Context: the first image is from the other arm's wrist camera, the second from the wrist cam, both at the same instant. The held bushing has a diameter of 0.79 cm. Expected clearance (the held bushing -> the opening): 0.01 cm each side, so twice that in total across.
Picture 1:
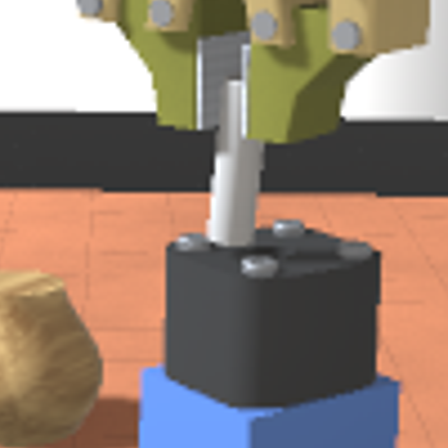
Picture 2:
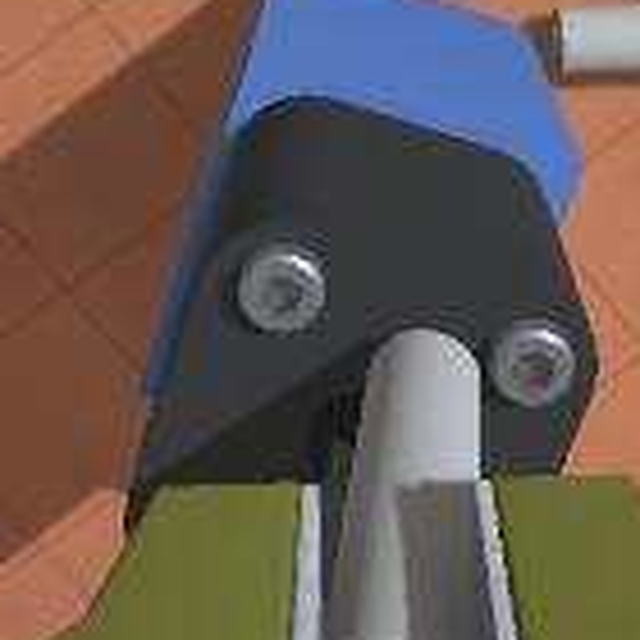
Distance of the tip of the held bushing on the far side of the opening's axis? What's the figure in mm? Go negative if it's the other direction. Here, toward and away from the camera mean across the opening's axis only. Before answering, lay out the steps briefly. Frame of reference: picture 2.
Picture 2: tip at (424, 382), opening at (358, 442)
Picture 1: tip at (230, 238), opening at (273, 251)
Let g be the gap along the axis, d the offset away from picture 2's camera, and s the offset to the right in picture 2
s ≈ 4.9 mm
In picture 2 it looks -3.7 mm out along the axis: 0.59 g + 0.81 d - 0.03 s = -3.7
In picture 1 it looks 2.0 mm out along the axis: 0.97 g + 0.22 d + 0.13 s = 2.0
Solving: g = 2.9 mm, d = -6.5 mm
Answer: -6.5
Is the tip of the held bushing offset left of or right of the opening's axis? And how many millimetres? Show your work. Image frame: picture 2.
Tip at (424, 382), opening at (358, 442)
Gap along the axis ≈ 2.8 mm
Pushed straight in, it lands at (422, 358)
Its miss has a component of 67.8 px right
Scale that way ≈ 13.76 px/mm
Offset = 67.8 / 13.76 = 4.9 mm
Answer: right, 4.9 mm
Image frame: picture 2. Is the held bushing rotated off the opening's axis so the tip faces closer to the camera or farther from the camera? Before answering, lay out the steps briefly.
If it were straight, the held bushing would be seen about 34° from end-on
It's seen about 32° from end-on
Its back end leans 34 - 32 = 2° closer to the camera, so its tip points farther from the camera
Answer: farther
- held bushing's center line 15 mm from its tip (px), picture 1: (239, 156)
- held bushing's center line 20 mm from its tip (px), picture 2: (404, 595)
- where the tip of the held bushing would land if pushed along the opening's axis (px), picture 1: (230, 254)
